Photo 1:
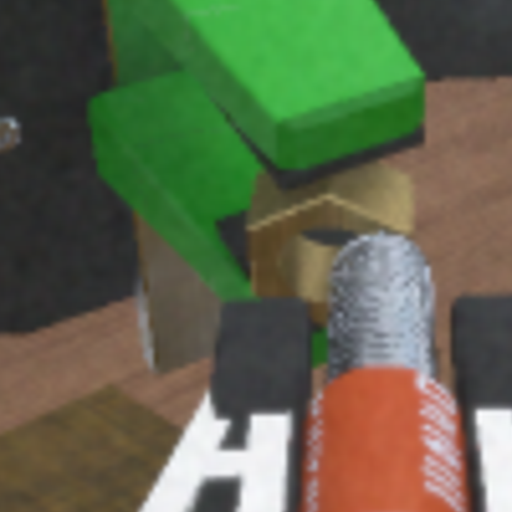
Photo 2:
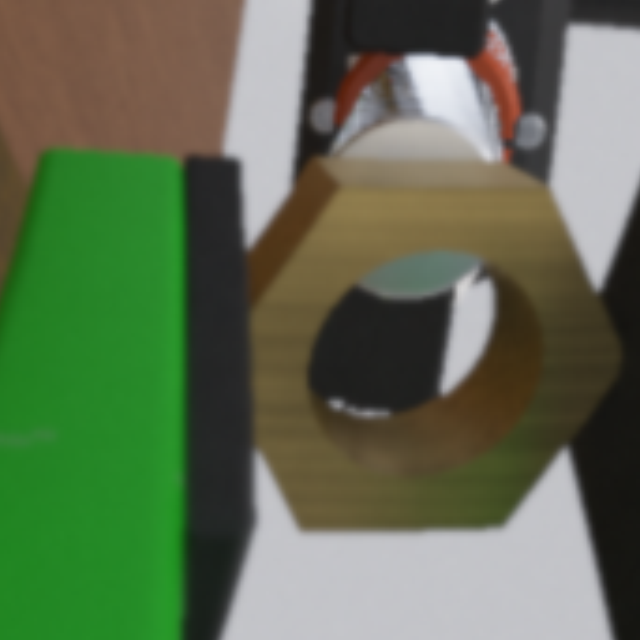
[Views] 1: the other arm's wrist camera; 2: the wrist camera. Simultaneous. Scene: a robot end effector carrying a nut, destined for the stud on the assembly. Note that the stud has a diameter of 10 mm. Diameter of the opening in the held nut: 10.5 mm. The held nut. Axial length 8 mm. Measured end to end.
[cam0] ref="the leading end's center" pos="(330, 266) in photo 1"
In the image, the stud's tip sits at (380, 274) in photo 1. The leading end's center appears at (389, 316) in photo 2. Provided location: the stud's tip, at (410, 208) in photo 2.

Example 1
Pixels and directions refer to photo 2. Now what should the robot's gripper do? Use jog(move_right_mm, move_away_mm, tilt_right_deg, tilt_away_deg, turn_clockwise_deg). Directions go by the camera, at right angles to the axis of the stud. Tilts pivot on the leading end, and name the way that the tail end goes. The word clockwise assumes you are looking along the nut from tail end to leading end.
jog(-0.1, -5.0, -14, 4, 0)
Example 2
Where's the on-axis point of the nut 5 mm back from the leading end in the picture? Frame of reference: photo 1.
(333, 232)
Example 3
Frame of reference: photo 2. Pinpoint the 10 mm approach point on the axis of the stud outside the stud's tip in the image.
(399, 259)
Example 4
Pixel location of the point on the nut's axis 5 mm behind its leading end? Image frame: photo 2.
(410, 344)
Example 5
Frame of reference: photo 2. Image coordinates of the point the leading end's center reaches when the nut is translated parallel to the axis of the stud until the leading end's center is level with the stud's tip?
(392, 302)
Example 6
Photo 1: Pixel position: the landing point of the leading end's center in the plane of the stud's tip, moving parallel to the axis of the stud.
(329, 277)
